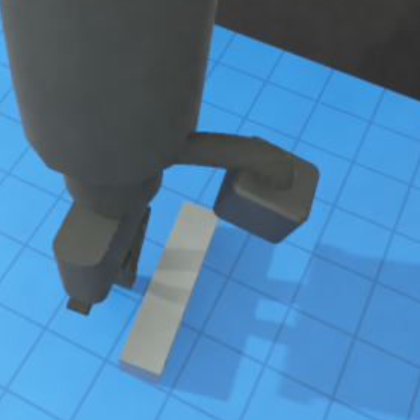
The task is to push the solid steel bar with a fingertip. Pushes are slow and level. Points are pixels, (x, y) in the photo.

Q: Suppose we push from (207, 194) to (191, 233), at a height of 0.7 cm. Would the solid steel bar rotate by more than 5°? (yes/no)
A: no
